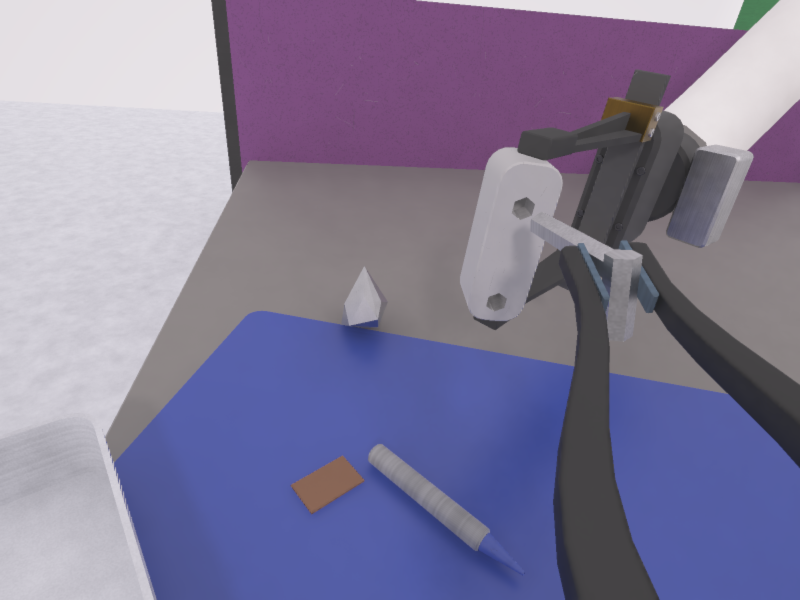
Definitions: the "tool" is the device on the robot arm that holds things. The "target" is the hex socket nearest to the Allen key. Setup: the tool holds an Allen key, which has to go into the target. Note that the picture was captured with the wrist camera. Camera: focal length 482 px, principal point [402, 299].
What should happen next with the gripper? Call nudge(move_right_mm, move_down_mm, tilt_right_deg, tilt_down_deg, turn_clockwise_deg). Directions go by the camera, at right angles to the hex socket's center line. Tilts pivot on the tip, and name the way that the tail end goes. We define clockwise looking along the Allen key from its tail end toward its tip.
nudge(-0.4, 1.7, -4, 8, 12)
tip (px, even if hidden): [540, 223]
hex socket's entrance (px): [523, 208]
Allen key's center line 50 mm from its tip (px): [621, 271]
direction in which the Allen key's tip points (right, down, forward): [-0.14, -0.38, 0.92]
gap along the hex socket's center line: 19 mm
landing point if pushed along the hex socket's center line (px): [525, 204]
